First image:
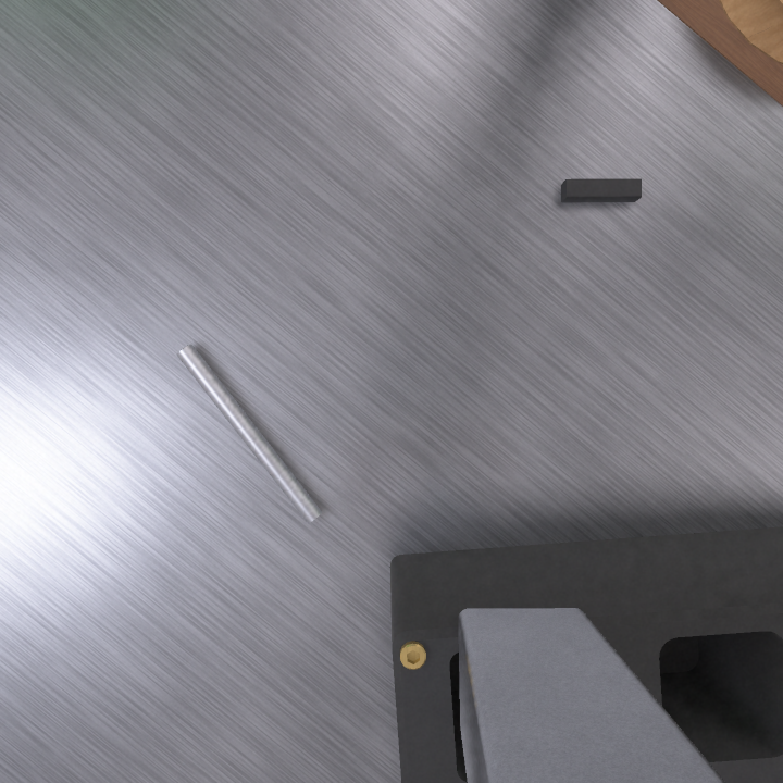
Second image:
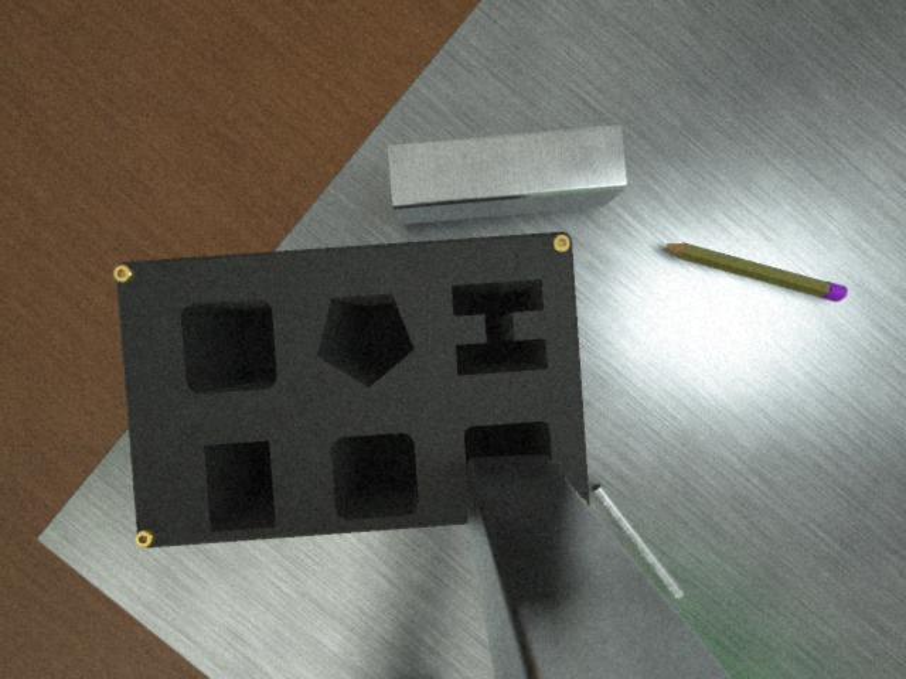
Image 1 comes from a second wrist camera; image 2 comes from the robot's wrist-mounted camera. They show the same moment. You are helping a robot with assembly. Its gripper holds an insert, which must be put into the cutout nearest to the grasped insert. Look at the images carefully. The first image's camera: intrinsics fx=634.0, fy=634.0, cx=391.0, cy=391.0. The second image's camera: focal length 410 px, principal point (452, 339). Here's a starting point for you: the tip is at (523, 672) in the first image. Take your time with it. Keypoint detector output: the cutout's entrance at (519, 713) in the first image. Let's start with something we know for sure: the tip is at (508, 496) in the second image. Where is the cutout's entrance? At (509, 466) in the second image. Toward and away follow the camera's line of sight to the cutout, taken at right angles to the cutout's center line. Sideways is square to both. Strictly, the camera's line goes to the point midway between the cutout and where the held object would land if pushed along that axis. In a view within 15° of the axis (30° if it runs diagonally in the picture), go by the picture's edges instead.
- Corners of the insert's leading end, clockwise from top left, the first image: (457, 608), (586, 608), (589, 738), (460, 737)
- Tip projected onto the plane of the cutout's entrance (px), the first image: (521, 669)
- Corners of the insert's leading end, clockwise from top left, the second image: (466, 457), (549, 454), (549, 534), (467, 538)
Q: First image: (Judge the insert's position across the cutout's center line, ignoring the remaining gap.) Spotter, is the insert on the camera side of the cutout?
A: Yes
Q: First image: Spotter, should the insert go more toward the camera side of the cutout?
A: No
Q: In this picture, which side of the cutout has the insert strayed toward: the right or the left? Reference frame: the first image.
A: It has strayed toward the right.
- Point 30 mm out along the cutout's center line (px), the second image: (522, 495)
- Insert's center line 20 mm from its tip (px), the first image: (537, 707)
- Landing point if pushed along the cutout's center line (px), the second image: (507, 494)
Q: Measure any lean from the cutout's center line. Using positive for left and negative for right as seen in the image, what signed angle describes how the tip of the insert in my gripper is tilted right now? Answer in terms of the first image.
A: -2°
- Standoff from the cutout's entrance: 0.002 m
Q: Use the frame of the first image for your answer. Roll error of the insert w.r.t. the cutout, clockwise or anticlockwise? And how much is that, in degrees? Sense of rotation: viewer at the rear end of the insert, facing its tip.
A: Clockwise, 3°
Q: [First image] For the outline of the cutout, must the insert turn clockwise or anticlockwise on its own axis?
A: Anticlockwise
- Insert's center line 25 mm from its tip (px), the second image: (522, 528)
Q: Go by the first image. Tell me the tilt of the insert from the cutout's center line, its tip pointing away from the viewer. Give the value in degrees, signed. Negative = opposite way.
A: +4
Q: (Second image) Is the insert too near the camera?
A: No
